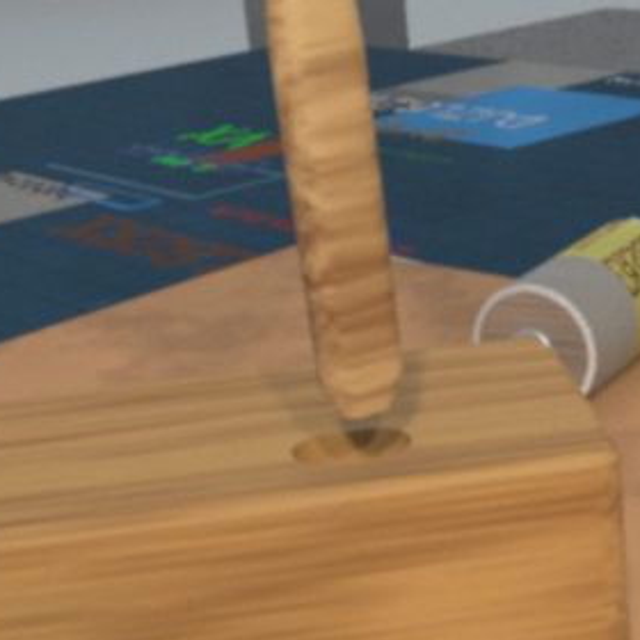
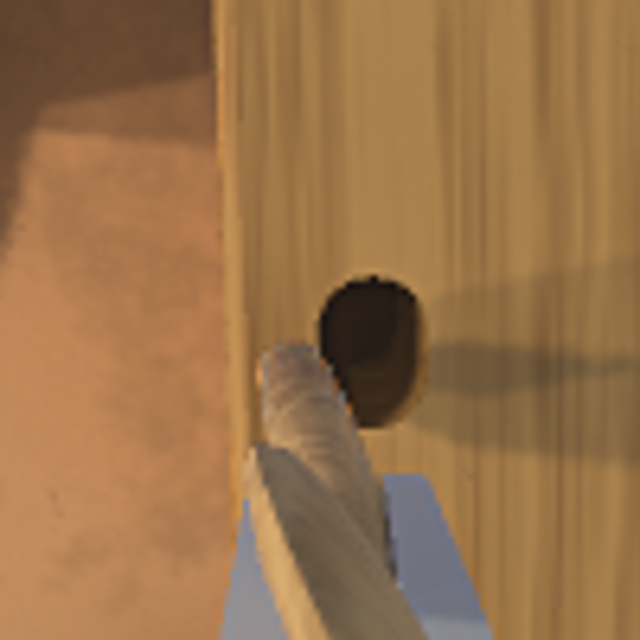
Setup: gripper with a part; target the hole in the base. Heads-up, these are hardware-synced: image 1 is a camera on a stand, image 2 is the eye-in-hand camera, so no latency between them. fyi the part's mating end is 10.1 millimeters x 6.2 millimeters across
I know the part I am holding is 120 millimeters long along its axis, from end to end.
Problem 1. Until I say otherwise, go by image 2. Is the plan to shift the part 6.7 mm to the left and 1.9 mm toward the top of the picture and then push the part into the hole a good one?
Not yet. That move goes the wrong way. Roll the part 26.6° clockwise, as seen from its tail end. Move the part 6.7 mm to the right and 1.9 mm toward the top of the picture. Then slide it straight in.
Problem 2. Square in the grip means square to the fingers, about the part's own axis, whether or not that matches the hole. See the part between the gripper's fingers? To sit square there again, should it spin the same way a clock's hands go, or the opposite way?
It should spin the same way as a clock's hands, by 26.6°.
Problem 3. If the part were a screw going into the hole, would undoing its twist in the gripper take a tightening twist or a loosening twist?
It would take a tightening twist of 26.6 degrees.
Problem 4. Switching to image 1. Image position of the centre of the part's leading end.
x=365, y=409
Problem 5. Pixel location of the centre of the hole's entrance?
x=351, y=445
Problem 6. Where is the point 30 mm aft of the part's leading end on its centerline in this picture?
x=328, y=135
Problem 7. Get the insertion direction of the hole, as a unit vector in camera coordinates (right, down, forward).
[0.08, 0.91, 0.41]
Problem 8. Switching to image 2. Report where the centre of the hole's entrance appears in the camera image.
x=372, y=353
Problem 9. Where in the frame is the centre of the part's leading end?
x=301, y=387
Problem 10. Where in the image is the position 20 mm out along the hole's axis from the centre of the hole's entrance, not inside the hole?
x=389, y=393
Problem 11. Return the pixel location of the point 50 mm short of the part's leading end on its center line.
x=333, y=500
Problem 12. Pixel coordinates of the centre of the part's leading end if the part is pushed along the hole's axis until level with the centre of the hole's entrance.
x=298, y=374
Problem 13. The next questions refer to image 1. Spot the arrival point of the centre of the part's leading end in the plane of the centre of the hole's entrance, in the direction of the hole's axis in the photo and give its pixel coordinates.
x=372, y=464
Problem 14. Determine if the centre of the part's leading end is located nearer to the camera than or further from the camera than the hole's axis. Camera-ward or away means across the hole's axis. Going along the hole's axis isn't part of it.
Nearer
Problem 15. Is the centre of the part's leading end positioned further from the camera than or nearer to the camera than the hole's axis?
Nearer
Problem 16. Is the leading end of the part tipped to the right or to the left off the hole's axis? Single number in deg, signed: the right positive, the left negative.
1.4
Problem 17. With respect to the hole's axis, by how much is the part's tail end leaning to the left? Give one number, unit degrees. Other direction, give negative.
1.4
